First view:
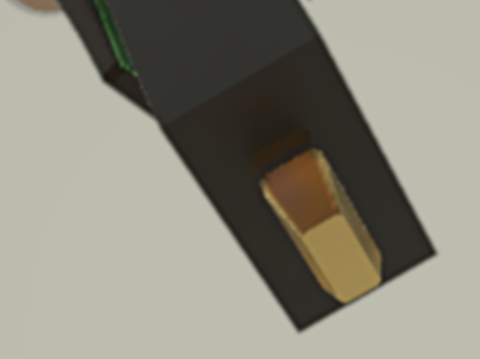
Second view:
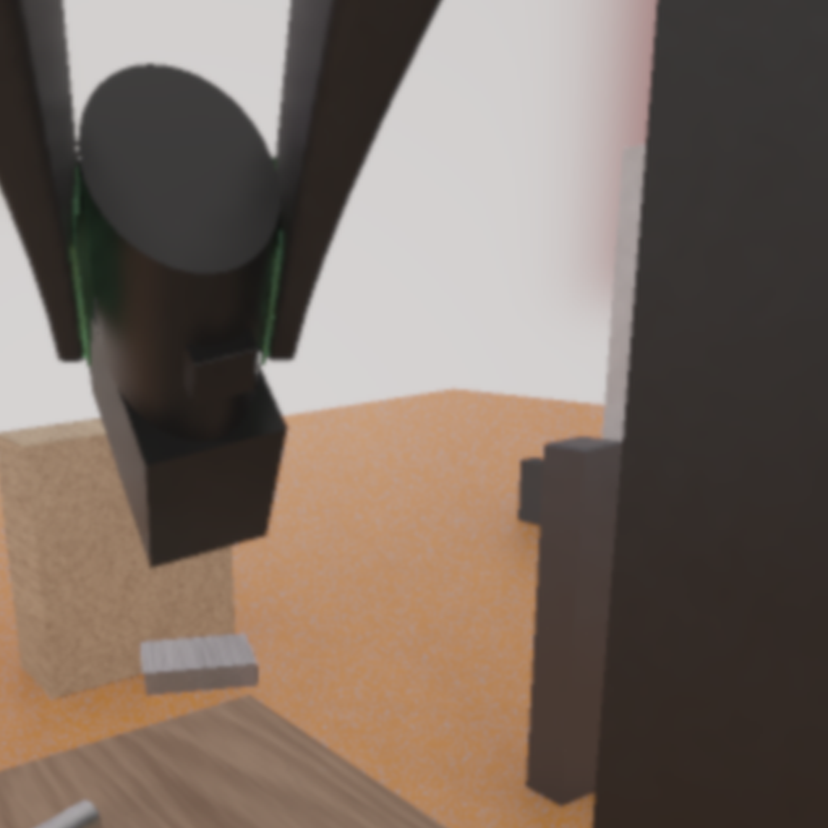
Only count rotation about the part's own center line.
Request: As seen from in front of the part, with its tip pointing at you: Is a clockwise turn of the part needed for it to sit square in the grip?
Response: no
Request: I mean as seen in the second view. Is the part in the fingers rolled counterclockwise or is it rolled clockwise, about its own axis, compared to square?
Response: counterclockwise
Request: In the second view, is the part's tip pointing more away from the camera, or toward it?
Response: away
